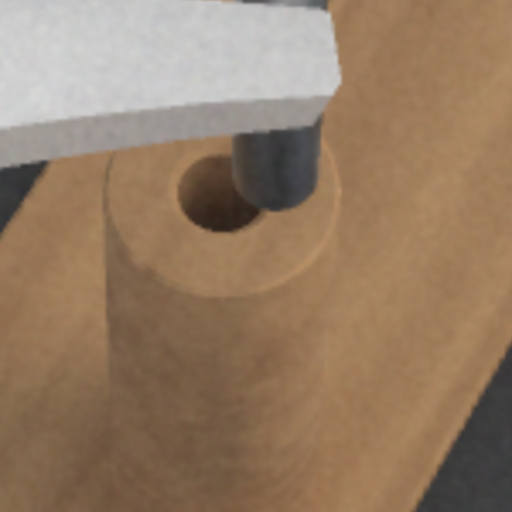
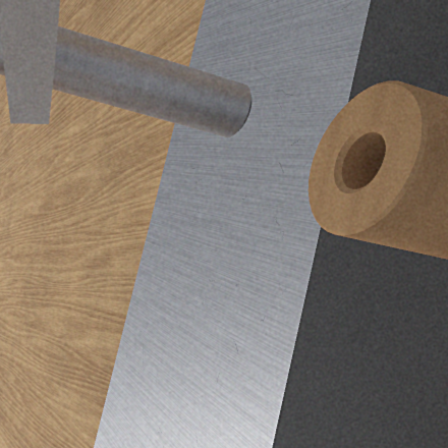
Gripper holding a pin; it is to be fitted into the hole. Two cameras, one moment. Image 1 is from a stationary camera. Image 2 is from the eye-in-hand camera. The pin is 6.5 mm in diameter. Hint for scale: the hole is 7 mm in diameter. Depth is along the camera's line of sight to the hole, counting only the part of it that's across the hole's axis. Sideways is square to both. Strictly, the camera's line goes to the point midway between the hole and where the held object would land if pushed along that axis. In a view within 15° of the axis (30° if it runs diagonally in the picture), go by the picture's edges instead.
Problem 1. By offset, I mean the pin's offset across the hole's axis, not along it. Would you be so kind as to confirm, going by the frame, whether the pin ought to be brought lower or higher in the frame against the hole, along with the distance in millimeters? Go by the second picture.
Lower, 1.7 mm

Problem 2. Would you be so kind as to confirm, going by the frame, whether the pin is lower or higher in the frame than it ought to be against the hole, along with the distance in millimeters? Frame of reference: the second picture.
Higher, 1.7 mm

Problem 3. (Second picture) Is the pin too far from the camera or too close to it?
Too far from the camera, by 7.4 mm.

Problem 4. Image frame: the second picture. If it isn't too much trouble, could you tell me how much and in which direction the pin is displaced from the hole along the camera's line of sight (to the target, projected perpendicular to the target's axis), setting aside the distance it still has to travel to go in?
7.4 mm away from the camera
